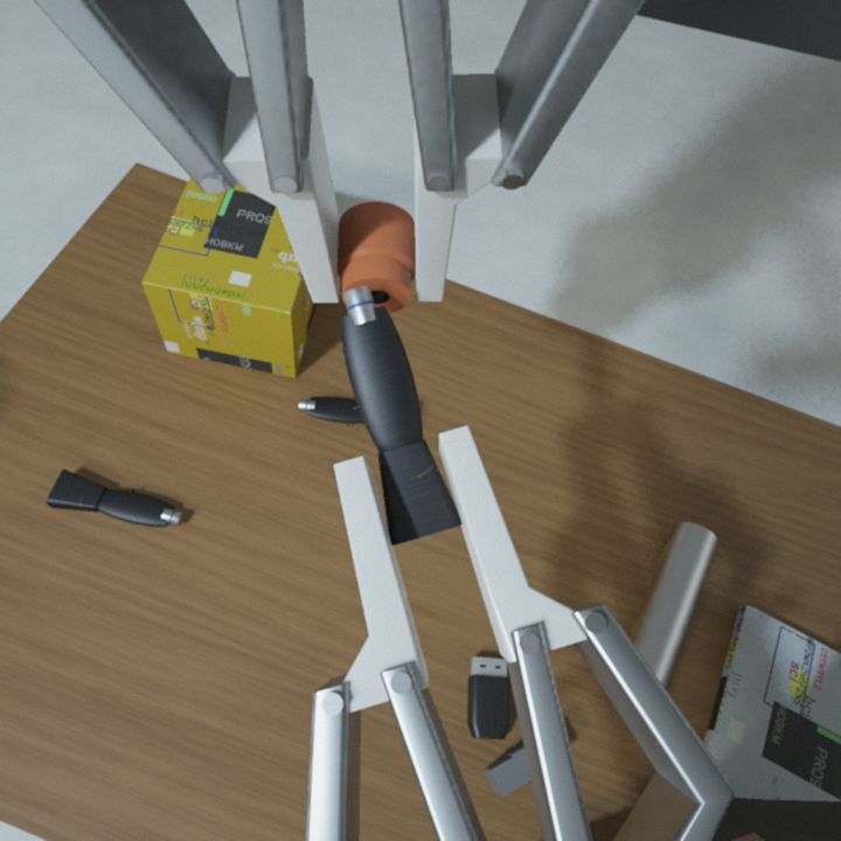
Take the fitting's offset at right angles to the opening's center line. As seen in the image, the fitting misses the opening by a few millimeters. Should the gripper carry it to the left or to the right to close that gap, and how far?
To the right, 5.3 mm
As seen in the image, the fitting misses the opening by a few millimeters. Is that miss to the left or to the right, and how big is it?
To the left, 5.3 mm
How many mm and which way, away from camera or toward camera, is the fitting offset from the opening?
9.2 mm toward the camera.
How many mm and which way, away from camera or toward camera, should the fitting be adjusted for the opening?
9.2 mm away from the camera.
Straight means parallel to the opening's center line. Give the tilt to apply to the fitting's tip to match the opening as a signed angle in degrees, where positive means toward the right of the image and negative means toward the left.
+17.3°
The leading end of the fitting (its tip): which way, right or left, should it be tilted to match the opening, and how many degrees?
Right, 17.3°
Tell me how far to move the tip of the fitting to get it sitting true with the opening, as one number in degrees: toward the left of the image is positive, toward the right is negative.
-17.3°
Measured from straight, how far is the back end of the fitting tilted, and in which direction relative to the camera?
22.6°, away from the camera
